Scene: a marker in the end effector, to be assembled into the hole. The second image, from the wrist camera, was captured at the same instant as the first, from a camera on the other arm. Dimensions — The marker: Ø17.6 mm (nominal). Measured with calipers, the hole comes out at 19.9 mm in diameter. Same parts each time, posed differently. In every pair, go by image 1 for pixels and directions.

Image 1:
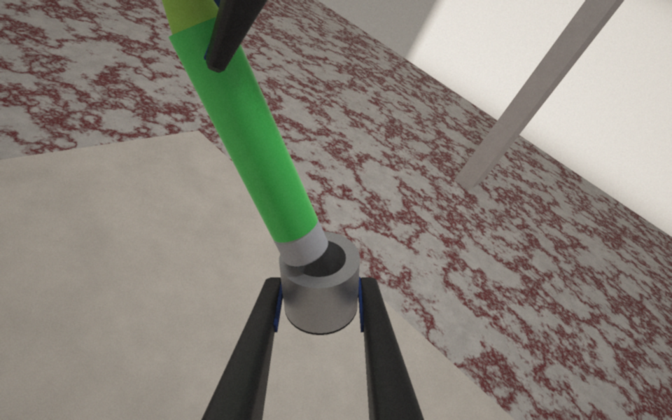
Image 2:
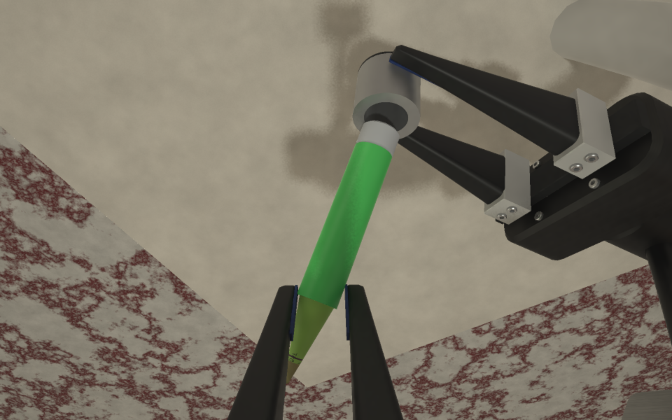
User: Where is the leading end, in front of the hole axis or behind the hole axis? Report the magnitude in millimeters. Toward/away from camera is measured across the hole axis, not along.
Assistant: 0 mm
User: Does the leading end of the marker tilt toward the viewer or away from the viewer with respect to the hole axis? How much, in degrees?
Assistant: 10° toward
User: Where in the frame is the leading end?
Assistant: (306, 252)
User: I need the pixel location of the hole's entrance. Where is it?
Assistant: (319, 257)
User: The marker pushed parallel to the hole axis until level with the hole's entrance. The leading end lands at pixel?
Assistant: (307, 258)

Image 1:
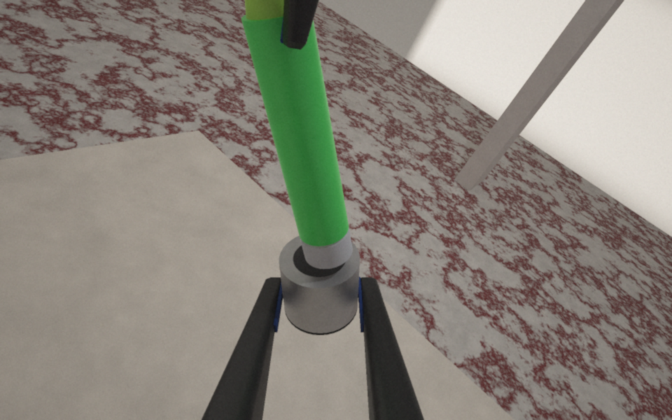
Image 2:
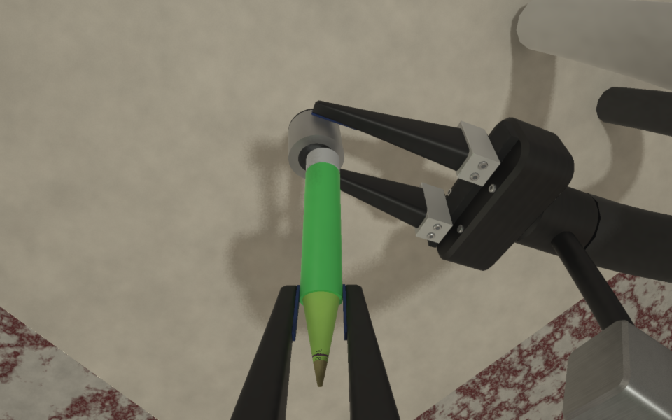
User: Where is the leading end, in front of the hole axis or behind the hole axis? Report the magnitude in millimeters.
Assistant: 2 mm in front
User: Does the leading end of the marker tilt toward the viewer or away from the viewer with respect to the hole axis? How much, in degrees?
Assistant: 2° toward
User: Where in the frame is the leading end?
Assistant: (329, 253)
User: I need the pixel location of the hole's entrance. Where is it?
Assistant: (319, 257)
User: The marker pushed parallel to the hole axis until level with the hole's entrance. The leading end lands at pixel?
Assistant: (329, 261)

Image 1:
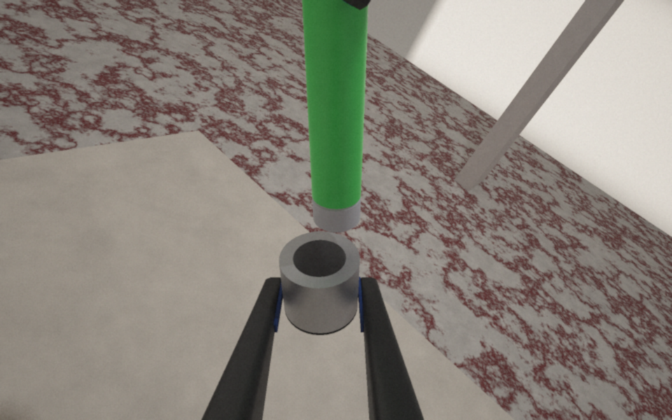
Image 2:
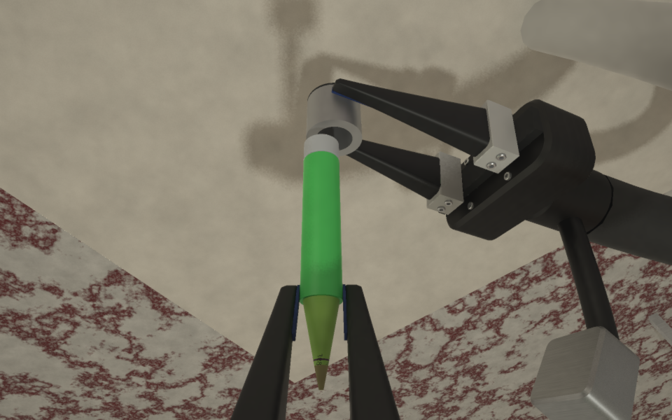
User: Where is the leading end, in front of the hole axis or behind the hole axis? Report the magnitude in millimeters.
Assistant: 9 mm behind
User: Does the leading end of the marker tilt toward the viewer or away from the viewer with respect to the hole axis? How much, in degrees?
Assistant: 0°
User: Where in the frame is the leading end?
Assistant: (336, 218)
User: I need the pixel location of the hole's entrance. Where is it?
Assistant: (319, 257)
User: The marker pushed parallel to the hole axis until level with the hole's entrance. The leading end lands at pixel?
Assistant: (336, 240)

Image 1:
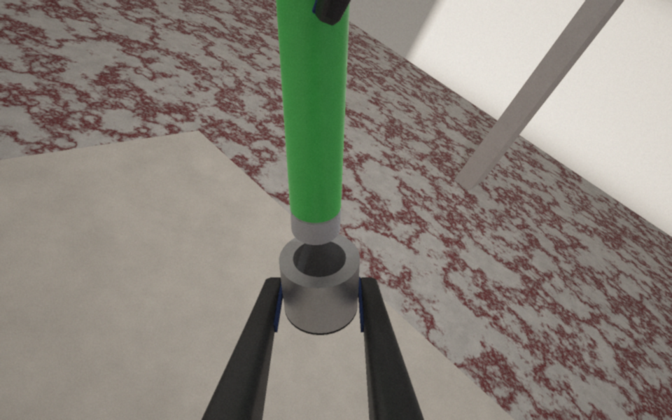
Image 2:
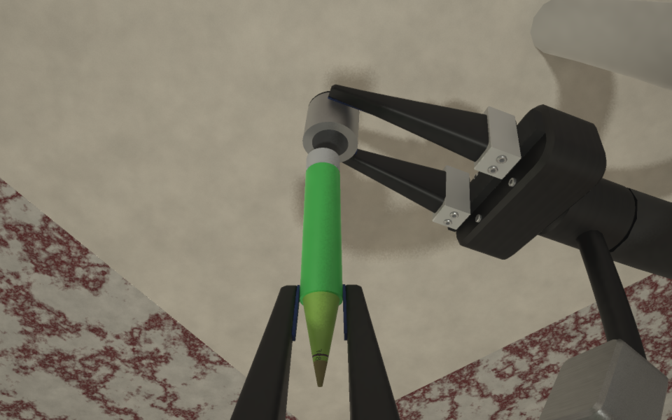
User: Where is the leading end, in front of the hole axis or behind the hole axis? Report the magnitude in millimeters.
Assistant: 3 mm behind
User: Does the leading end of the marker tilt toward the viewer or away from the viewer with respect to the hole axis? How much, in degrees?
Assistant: 4° away
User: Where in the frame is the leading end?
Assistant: (315, 229)
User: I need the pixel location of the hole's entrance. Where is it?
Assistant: (319, 257)
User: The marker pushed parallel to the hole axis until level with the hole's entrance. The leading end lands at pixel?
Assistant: (316, 252)

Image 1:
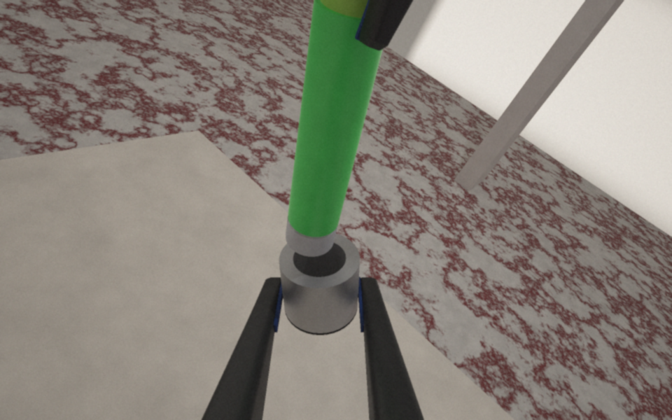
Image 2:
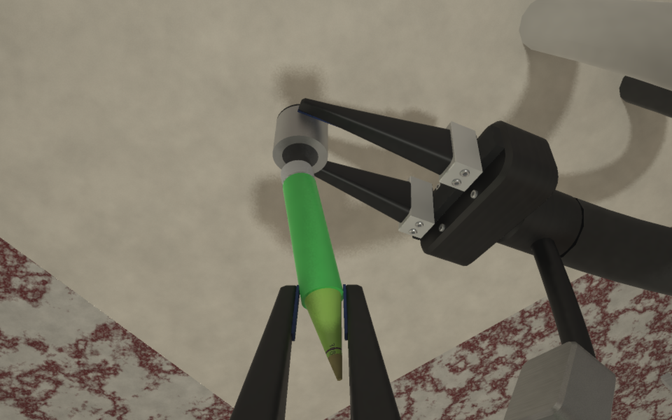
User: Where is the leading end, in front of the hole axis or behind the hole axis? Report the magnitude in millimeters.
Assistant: 1 mm behind
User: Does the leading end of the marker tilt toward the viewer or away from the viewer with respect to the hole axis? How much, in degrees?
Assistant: 9° away
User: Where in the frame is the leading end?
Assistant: (309, 238)
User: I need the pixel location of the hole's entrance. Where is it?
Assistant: (319, 257)
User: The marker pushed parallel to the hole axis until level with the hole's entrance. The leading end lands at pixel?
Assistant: (310, 256)
